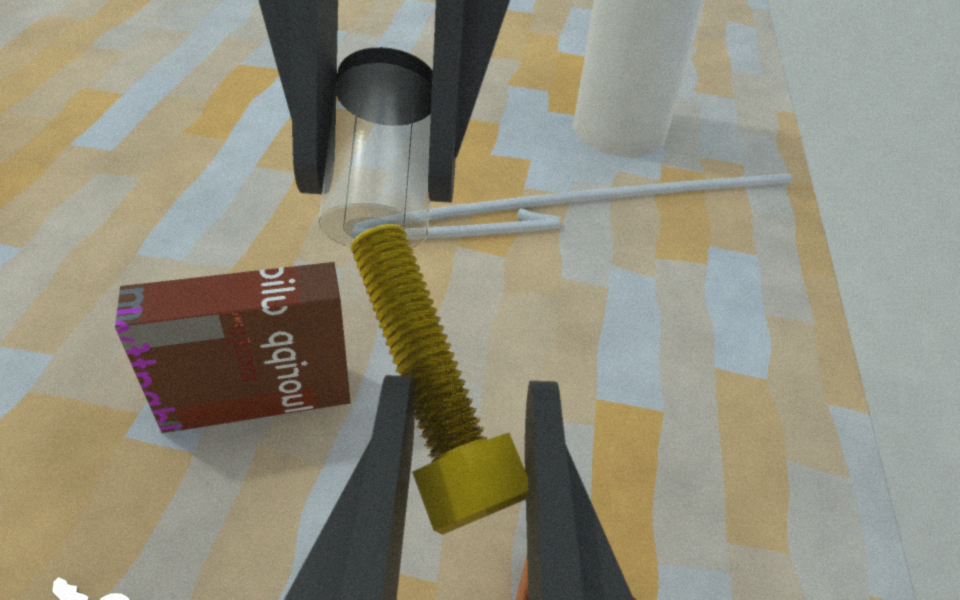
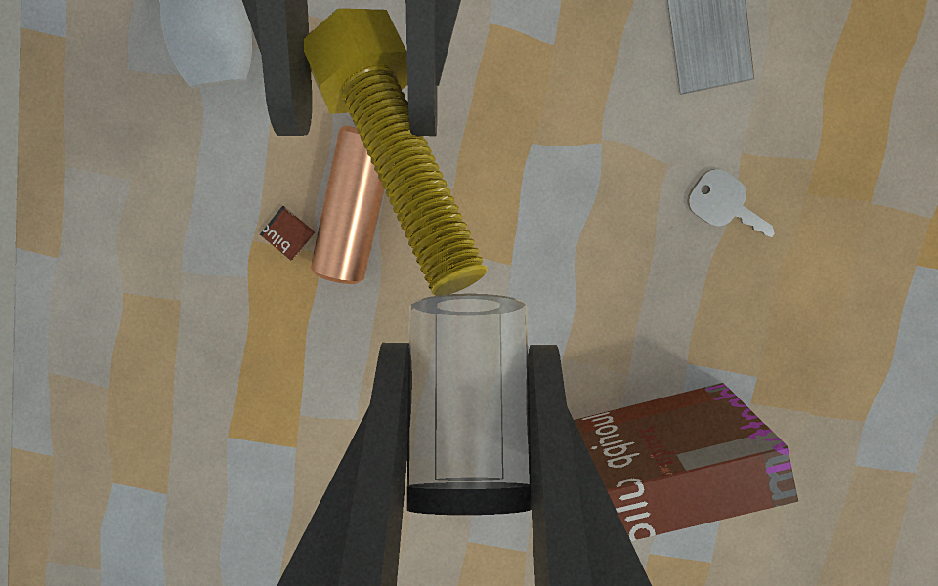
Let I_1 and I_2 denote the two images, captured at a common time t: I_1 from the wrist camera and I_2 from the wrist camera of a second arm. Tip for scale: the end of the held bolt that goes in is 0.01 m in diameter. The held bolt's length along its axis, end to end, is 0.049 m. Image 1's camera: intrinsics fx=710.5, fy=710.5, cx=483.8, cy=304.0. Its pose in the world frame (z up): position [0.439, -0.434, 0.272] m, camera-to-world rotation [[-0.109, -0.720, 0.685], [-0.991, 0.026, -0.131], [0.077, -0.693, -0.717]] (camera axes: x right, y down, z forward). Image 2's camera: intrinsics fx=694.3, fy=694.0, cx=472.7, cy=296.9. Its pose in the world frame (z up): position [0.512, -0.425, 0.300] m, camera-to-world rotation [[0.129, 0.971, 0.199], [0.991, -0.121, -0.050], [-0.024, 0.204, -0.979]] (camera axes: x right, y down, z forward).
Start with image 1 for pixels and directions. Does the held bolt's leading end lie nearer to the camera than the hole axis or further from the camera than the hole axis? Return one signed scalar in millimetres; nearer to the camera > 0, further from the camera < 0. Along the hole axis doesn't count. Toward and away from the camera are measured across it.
3.7
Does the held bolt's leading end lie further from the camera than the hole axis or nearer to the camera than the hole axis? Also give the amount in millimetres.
3.7 mm nearer
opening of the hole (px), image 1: (373, 230)
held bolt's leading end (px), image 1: (377, 237)
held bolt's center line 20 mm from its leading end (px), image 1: (418, 344)
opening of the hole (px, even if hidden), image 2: (468, 305)
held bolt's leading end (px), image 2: (460, 282)
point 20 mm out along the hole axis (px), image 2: (467, 188)
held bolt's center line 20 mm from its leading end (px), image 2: (410, 176)
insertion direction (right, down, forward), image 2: [0.01, 0.98, -0.21]
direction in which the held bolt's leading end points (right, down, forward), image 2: [0.41, 0.88, -0.23]
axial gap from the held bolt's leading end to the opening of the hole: 3.0 mm
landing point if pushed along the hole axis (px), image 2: (460, 301)
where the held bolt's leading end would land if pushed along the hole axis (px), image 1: (378, 222)
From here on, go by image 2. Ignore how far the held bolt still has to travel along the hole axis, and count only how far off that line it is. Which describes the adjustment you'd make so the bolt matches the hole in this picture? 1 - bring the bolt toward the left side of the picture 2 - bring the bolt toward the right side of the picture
2
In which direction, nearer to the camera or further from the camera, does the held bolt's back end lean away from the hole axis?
further
